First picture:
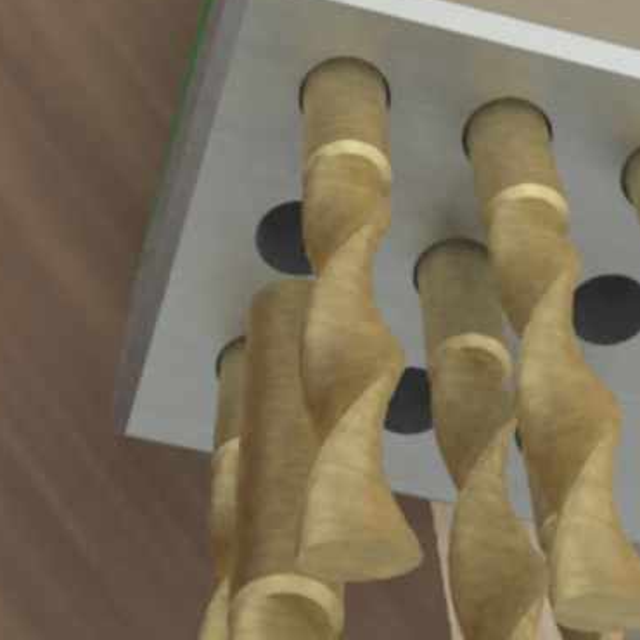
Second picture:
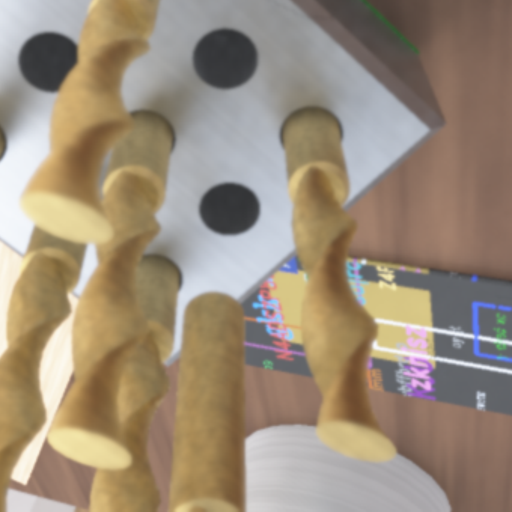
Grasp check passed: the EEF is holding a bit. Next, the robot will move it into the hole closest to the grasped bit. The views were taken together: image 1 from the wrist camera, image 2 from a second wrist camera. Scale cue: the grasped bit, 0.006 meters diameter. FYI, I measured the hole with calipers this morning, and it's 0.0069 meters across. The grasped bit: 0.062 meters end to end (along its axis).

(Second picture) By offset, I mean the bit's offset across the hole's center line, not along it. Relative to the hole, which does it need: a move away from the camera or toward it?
toward
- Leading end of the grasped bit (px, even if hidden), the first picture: [293, 310]
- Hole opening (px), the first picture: [299, 238]
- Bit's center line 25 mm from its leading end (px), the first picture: [286, 586]
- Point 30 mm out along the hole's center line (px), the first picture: [293, 514]
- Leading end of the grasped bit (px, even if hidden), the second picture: [213, 313]
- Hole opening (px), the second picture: [229, 209]
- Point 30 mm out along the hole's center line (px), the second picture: [228, 389]
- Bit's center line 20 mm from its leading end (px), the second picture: [209, 459]
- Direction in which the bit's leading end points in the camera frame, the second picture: [-0.02, -0.42, 0.91]
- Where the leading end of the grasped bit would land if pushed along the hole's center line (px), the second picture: [216, 235]
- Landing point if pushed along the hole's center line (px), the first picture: [296, 197]
